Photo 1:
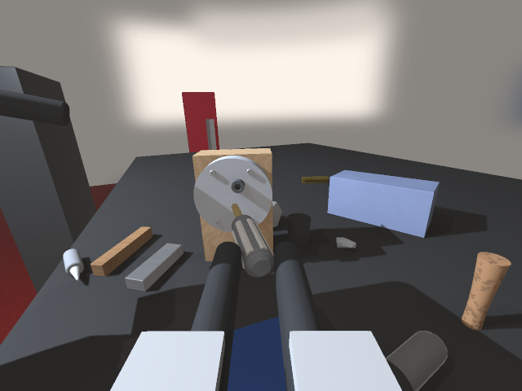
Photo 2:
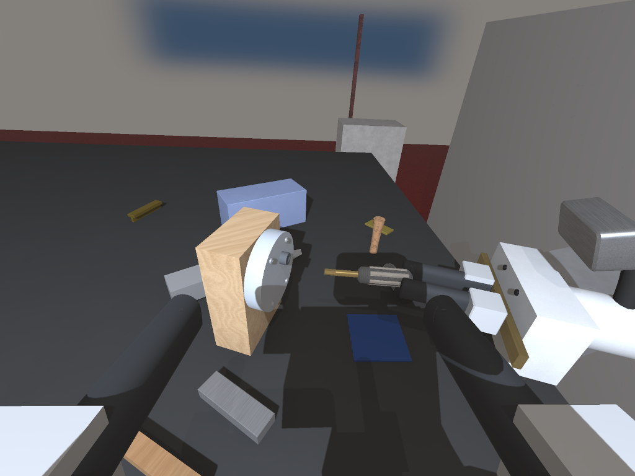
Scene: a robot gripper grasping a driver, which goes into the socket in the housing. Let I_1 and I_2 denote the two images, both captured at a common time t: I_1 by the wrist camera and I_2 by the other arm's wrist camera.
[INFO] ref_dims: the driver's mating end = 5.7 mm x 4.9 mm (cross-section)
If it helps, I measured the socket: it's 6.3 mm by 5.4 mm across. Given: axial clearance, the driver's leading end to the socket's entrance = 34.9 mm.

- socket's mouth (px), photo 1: [237, 187]
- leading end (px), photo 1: [234, 206]
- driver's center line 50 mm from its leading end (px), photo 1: [248, 237]
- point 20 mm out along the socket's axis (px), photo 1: [235, 194]
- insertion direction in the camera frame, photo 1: [-0.01, -0.33, 0.94]
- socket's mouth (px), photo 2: [288, 259]
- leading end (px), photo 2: [324, 271]
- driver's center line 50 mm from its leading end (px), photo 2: [379, 276]
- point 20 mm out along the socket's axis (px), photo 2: [308, 263]
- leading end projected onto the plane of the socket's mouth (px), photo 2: [288, 263]
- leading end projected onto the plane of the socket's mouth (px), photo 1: [238, 192]
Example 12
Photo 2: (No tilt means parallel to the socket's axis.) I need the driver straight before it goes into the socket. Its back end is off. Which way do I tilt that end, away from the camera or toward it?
Toward the camera.
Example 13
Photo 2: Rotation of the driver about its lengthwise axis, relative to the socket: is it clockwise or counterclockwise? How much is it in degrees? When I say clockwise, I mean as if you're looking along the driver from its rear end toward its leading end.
Hard to tell from this view: probably between 8° clockwise and 30° counterclockwise. I'd look again from closer, or from another side.
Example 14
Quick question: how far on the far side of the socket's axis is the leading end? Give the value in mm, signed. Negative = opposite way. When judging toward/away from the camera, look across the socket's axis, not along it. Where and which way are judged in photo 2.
3
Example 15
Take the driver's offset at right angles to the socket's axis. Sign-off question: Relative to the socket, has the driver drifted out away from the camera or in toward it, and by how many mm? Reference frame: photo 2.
Out away from the camera, 3 mm
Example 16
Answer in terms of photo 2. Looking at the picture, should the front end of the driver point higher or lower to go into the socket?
higher
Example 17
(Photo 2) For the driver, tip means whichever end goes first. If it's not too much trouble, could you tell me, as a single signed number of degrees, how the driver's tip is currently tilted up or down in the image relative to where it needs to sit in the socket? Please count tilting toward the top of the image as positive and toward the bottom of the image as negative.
-8°
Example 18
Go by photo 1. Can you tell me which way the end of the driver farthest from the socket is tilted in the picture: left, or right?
Right
